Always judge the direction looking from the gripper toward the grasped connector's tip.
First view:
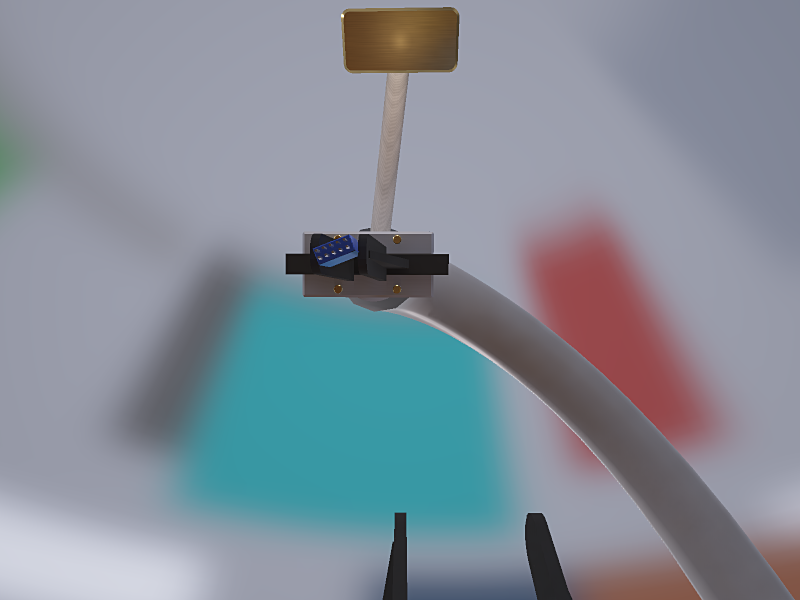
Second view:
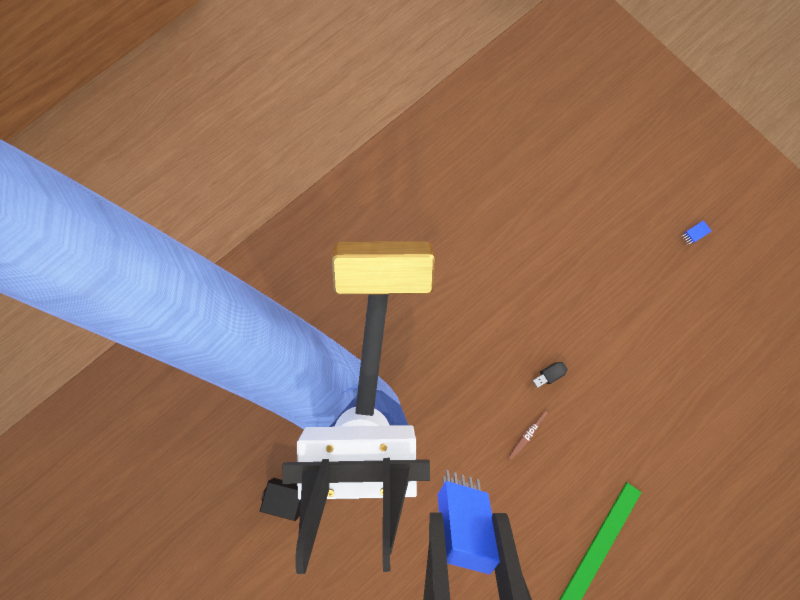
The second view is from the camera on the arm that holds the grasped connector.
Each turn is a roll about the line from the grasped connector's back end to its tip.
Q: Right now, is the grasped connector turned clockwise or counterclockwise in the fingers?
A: clockwise
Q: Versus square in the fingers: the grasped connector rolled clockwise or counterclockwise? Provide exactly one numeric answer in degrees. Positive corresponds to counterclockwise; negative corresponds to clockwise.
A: -21
